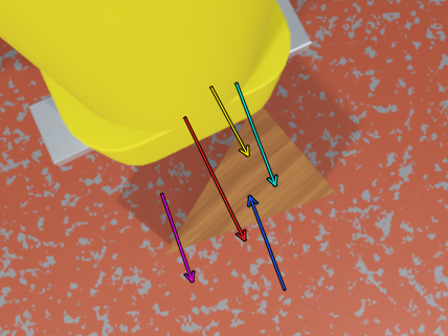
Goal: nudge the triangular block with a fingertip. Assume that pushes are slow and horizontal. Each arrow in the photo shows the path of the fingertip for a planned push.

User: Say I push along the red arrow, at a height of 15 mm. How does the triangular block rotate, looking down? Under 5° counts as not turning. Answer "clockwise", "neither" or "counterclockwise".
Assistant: counterclockwise

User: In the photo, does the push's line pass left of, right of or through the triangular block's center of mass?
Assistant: Left of it

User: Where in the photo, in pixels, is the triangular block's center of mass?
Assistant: [249, 184]

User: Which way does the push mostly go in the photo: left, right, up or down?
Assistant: down

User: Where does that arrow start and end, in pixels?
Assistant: From [185, 117] to [244, 239]
